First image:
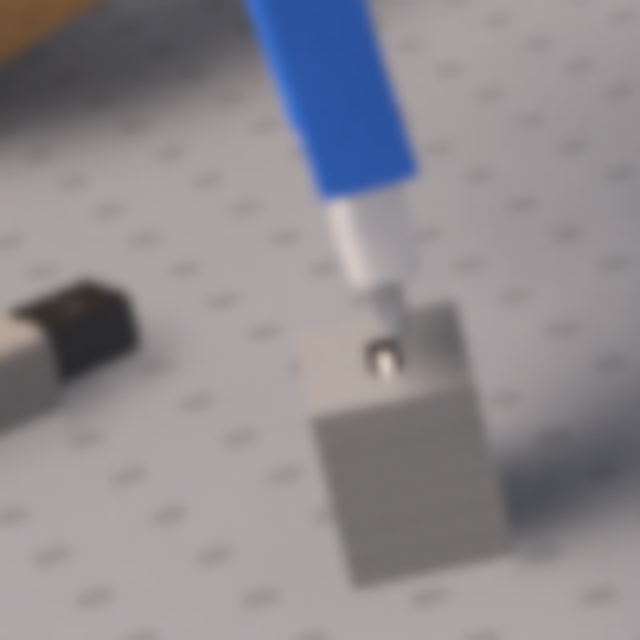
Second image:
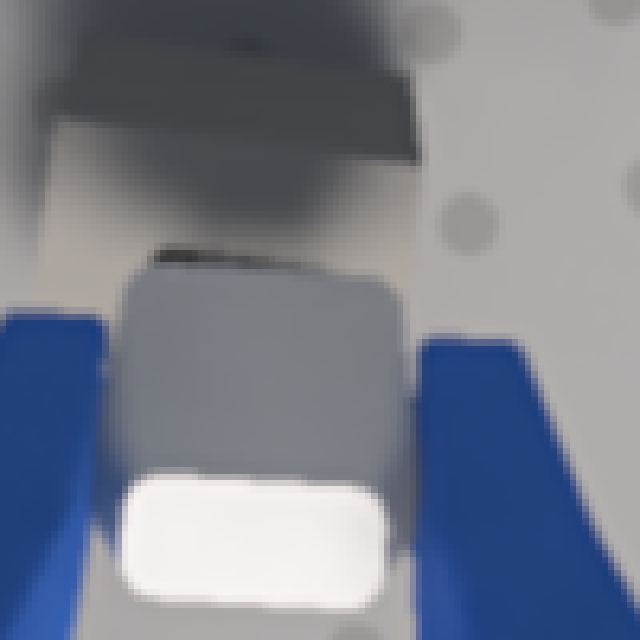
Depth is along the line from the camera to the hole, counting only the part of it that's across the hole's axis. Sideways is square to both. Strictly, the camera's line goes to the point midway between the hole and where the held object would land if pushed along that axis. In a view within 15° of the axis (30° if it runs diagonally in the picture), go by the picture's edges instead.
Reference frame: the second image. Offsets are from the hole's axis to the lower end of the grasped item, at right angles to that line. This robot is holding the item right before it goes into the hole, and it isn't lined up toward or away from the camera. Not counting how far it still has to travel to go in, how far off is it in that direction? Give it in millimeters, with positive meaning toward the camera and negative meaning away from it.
+1.6 mm

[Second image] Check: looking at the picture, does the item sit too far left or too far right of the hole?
Too far right

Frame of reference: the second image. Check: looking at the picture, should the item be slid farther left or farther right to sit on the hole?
Farther left

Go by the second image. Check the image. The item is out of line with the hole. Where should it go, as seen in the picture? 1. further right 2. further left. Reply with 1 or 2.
2

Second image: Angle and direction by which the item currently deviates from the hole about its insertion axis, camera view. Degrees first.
3.9° counterclockwise
